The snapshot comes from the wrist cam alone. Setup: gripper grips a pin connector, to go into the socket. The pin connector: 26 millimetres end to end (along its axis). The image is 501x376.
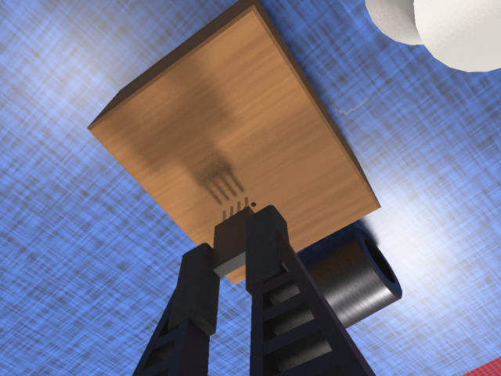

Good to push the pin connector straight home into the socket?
No. Move the pin connector 2 mm right and 3 mm away from the camera. Then slide it straight in.

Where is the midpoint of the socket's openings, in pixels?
(242, 210)

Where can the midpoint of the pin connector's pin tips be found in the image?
(235, 205)

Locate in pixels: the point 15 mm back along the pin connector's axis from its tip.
(235, 236)

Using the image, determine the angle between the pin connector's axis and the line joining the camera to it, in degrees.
31

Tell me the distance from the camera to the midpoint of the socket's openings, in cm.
12.4 cm

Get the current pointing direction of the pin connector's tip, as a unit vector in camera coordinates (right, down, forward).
[-0.03, -0.49, 0.87]

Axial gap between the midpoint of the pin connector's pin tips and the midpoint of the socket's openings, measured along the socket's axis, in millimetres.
2 mm

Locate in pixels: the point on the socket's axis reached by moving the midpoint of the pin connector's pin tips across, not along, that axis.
(242, 214)

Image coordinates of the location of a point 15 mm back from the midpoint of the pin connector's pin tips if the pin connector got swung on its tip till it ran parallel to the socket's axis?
(233, 236)

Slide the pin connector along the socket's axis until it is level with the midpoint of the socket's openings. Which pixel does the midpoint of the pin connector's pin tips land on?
(235, 201)
